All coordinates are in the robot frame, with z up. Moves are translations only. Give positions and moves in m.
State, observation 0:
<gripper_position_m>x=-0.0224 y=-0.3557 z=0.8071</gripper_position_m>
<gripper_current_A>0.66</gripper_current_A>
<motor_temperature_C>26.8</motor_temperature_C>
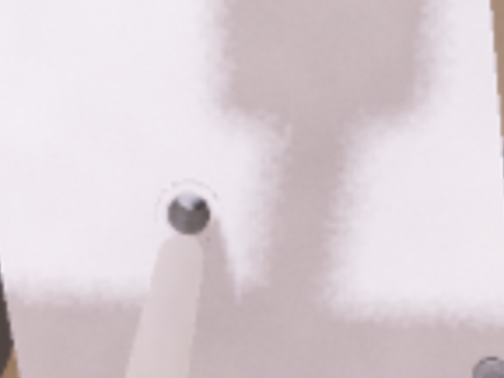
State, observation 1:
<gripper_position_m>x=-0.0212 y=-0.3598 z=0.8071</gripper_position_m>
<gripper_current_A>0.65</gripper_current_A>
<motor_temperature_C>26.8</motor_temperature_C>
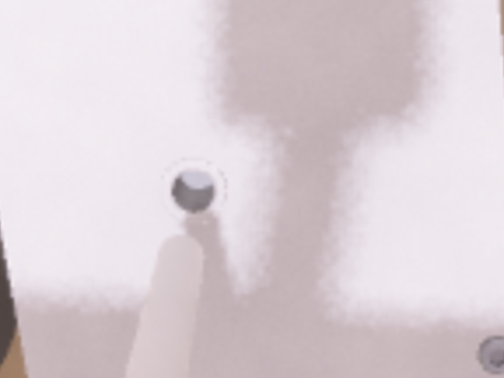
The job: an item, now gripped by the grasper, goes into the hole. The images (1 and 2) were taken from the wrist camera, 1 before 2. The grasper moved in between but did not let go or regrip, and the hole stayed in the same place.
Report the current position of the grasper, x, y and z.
x=-0.0212 y=-0.3598 z=0.8071
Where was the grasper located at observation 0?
x=-0.0224 y=-0.3557 z=0.8071
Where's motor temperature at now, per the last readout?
26.8 C
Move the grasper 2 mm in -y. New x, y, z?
x=-0.0212 y=-0.3618 z=0.8071
